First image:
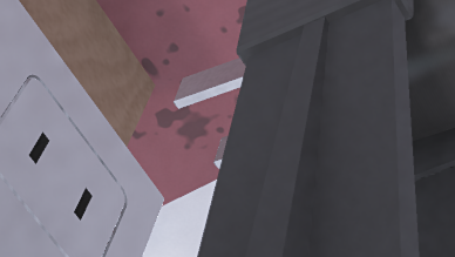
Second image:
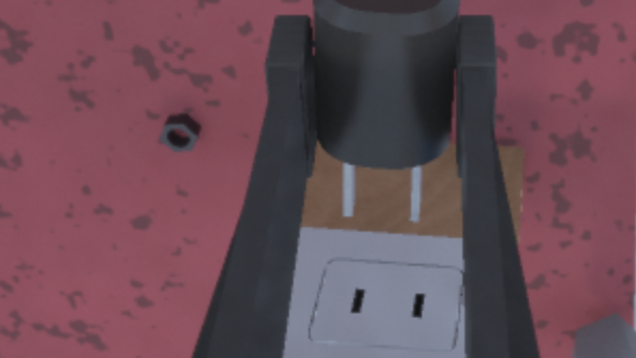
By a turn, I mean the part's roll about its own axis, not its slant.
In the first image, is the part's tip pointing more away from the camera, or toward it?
Away
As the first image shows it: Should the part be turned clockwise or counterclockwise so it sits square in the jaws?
Counterclockwise
